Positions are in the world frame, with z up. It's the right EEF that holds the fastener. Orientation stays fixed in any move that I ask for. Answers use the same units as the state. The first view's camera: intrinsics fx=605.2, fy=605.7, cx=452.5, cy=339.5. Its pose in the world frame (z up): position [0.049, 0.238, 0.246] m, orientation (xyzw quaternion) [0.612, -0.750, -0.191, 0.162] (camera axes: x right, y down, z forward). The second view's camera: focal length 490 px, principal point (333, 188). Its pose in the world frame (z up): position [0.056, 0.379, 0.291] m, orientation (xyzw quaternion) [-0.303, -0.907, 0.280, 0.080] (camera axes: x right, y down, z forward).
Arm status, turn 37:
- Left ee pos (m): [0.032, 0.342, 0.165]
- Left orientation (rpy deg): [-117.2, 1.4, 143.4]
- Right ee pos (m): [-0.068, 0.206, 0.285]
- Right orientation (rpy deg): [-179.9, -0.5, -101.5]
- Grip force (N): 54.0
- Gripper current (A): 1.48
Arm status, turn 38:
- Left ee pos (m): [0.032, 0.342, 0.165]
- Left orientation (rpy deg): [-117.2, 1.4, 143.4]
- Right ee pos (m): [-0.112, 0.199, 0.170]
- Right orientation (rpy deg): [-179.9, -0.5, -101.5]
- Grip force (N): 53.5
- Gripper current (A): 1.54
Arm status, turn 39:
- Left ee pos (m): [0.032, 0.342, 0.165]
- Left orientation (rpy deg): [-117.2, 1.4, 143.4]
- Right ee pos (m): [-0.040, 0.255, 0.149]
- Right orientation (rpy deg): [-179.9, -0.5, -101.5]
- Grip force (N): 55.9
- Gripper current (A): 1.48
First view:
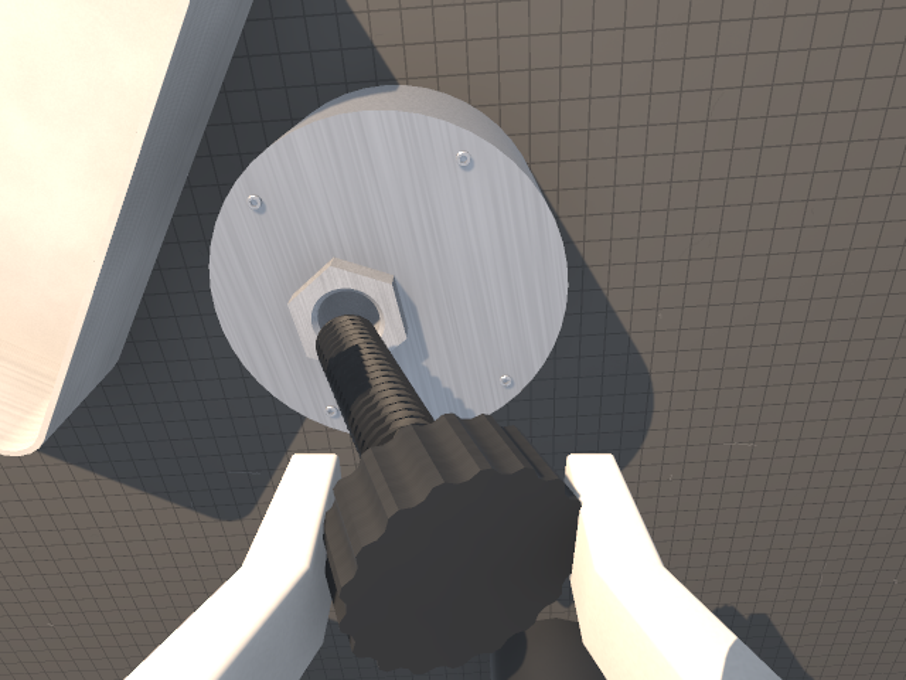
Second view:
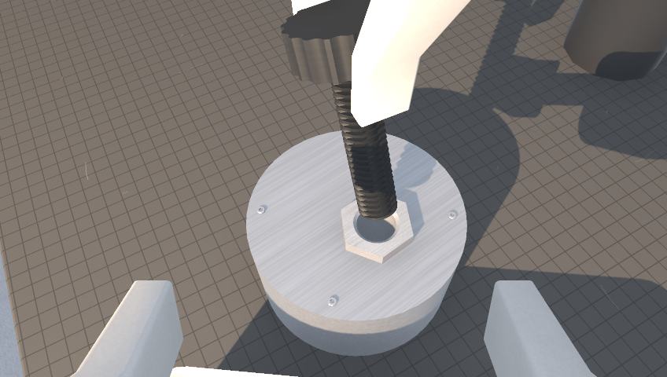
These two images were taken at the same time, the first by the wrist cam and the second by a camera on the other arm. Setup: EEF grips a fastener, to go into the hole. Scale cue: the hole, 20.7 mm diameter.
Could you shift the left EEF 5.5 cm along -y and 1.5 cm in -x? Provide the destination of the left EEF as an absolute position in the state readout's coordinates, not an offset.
[0.017, 0.287, 0.165]

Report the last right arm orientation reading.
[-179.9, -0.5, -101.5]
